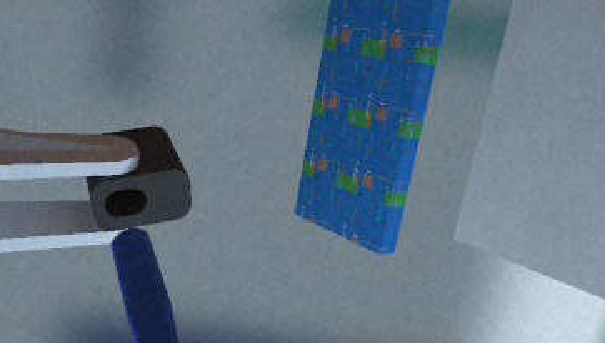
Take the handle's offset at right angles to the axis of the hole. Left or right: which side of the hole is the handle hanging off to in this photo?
left
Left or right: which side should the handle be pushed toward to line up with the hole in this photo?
right
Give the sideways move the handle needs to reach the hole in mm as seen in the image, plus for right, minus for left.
+2 mm
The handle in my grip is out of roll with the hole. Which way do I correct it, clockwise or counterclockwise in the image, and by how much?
Clockwise, by 14°.
